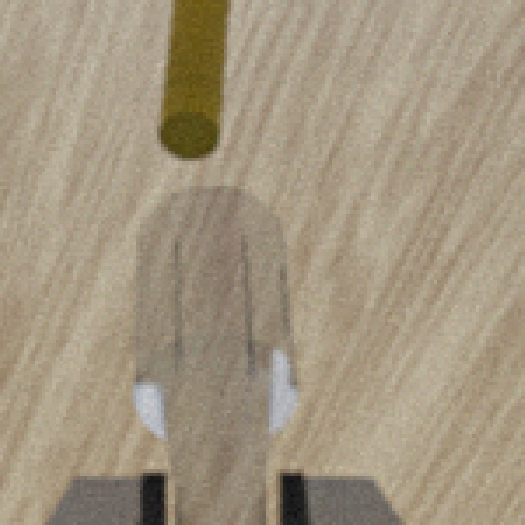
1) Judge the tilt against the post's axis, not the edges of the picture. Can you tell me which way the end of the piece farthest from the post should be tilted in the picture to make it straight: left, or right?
Left

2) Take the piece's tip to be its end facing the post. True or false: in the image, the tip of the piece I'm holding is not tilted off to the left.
False

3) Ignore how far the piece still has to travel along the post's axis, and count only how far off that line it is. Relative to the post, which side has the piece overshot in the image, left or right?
Right

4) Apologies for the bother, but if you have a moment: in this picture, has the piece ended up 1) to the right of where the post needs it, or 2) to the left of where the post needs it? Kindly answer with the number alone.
1

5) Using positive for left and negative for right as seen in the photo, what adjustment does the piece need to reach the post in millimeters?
+3.2 mm

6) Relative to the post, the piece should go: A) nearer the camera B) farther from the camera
A

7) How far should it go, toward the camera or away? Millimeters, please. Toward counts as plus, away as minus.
+4.0 mm

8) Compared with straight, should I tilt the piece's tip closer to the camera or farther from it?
Closer to the camera.

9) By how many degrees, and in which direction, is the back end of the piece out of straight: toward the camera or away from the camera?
3°, toward the camera

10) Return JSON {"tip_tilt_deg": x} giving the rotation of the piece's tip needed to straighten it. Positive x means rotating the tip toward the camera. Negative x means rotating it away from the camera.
{"tip_tilt_deg": 3}
